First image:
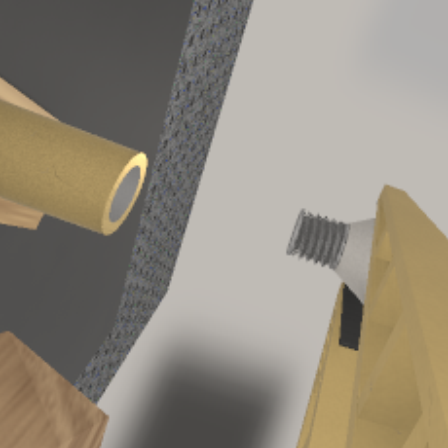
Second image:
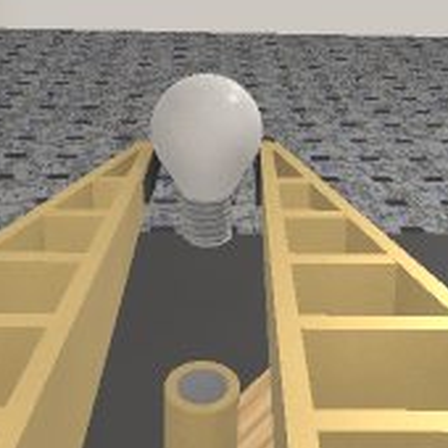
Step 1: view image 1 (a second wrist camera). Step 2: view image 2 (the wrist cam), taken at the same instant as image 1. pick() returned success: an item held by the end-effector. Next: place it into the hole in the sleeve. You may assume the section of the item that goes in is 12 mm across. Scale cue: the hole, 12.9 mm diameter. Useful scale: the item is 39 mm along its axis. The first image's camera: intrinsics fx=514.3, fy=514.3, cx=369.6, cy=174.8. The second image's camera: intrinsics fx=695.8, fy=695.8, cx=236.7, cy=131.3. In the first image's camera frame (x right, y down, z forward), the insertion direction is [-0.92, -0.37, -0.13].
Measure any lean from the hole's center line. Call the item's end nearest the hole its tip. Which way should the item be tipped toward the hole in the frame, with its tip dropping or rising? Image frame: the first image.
rising
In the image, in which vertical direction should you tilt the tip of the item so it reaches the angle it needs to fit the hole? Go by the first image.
Up
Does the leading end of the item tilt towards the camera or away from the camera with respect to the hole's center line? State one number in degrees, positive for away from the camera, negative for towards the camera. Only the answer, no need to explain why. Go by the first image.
-0.8
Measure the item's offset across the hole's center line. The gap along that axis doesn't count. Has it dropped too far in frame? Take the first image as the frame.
No
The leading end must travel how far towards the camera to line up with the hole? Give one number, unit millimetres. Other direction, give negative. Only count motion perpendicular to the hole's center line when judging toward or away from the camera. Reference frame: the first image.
8.7
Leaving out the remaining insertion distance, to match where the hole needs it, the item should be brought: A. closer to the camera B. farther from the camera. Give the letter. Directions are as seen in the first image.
A
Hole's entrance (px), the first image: (125,193)
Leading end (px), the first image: (293,231)
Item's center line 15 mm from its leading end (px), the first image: (353,250)
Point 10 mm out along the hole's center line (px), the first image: (171,210)
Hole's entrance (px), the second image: (202,385)
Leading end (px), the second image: (207,236)
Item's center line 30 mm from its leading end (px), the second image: (206,116)
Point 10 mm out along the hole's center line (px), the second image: (202,352)
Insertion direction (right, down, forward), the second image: [-0.03, 0.94, 0.35]
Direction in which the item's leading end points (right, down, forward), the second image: [0.00, 0.95, 0.32]
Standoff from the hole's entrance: 35.8 mm
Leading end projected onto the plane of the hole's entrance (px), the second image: (205,358)
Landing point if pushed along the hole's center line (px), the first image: (146,175)
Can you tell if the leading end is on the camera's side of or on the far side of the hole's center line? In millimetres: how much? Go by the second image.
Far side, 10.1 mm
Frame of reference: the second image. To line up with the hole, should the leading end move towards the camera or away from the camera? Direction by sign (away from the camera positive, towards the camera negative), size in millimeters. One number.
-10.1
